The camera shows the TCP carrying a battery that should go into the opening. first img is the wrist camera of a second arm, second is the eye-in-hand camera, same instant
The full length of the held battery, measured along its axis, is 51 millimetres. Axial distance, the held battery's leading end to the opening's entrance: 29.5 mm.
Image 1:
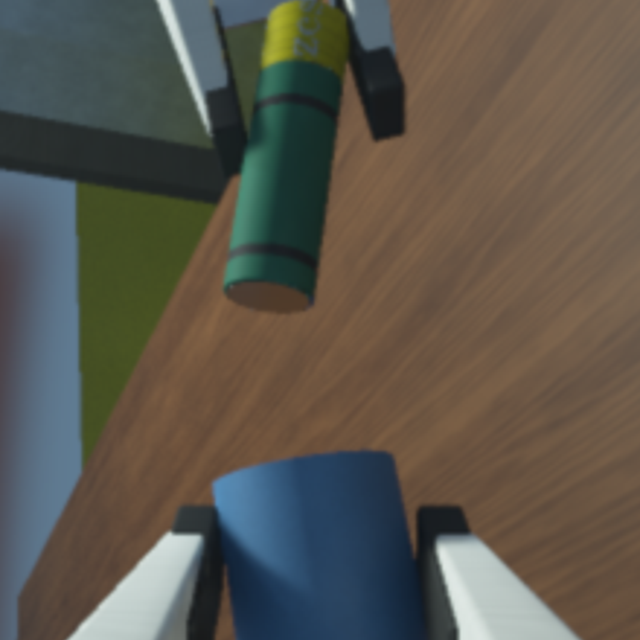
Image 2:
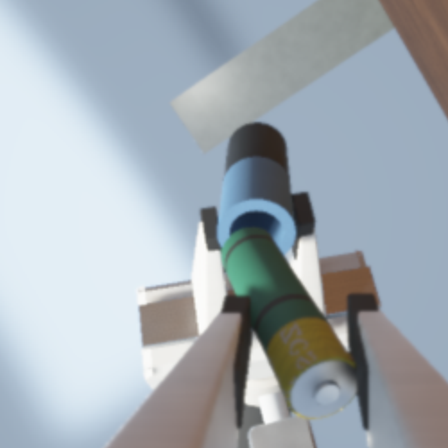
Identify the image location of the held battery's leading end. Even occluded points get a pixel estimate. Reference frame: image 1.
[268, 298]

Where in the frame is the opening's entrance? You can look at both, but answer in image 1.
[303, 471]

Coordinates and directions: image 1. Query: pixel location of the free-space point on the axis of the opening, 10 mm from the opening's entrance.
[290, 398]

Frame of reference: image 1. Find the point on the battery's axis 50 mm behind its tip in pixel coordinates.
[309, 25]

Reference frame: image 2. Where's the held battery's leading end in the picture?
[248, 251]

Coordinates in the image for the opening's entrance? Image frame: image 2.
[256, 233]

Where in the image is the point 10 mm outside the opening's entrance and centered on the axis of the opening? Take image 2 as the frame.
[256, 252]

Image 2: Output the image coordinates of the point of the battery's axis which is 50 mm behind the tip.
[325, 389]

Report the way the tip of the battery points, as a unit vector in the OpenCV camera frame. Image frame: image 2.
[-0.25, -0.43, 0.87]

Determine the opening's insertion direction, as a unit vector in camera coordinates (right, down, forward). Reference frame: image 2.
[0.04, -0.51, 0.86]

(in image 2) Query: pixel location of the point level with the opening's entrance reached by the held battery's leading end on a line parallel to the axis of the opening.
[249, 195]

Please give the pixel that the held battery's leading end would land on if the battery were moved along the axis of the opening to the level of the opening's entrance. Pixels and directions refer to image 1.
[300, 487]

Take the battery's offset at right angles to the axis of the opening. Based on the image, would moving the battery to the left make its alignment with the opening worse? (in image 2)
Yes

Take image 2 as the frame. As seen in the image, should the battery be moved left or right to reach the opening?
Right

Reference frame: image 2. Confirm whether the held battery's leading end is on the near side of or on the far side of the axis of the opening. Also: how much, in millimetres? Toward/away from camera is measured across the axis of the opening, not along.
near side, 13.4 mm

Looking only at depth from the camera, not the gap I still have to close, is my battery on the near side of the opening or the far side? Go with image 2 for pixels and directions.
It's on the near side.

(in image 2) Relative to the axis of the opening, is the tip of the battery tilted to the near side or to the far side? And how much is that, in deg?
far side, 4.2°
